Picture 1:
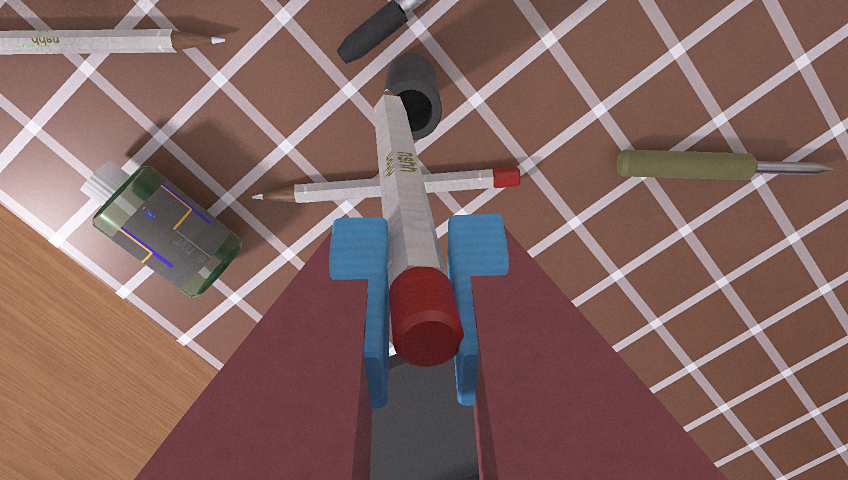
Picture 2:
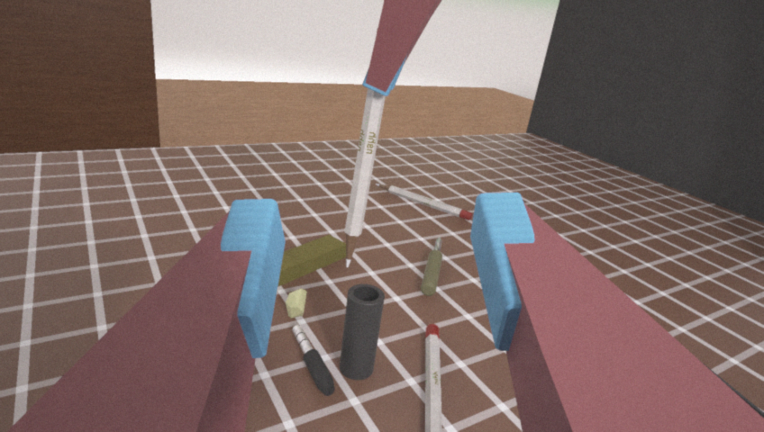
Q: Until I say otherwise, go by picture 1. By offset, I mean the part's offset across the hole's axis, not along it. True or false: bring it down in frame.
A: True
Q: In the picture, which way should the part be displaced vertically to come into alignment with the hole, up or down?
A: Down
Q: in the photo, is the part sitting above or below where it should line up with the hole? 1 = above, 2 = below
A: 1
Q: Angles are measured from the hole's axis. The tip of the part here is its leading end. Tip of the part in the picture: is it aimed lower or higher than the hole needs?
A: higher
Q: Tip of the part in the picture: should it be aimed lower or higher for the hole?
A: lower
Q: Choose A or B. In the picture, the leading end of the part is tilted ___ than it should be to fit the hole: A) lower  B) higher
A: B
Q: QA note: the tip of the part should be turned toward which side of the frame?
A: Right
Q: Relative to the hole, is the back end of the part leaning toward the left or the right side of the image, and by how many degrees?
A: Toward the right side, 5 degrees
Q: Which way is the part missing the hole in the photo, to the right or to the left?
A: It's missing it to the left.
